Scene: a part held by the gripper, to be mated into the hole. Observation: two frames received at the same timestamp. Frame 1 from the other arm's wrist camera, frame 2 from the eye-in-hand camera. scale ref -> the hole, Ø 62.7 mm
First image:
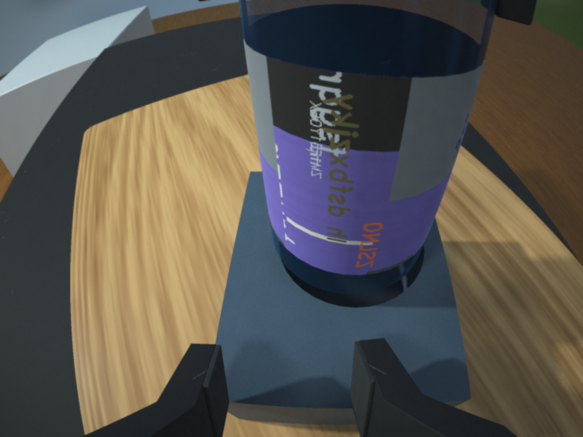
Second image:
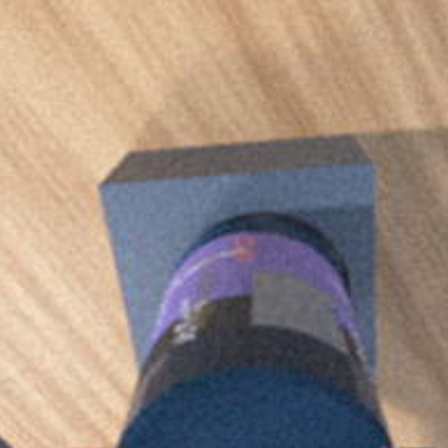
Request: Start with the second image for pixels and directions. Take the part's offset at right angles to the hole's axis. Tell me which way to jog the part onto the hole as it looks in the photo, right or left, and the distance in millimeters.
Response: Right, 2.6 millimeters

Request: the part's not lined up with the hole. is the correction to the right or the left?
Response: to the right

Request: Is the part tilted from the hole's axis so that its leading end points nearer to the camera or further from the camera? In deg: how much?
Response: 0.0°

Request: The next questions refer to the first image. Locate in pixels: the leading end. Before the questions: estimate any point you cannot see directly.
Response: (347, 229)

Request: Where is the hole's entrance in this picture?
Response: (352, 240)

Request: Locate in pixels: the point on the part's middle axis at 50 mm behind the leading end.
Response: (358, 125)

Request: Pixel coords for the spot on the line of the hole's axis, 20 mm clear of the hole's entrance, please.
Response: (357, 208)

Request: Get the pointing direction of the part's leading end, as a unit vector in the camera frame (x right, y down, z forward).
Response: [0.05, 0.66, 0.75]

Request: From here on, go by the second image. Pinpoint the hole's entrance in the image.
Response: (264, 297)

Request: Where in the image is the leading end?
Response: (257, 304)

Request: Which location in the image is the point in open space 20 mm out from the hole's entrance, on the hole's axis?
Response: (264, 321)

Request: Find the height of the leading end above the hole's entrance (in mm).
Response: 6.5 mm

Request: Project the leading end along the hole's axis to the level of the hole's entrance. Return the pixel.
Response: (257, 296)

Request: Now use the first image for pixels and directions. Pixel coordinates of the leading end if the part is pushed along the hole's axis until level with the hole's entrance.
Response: (346, 239)
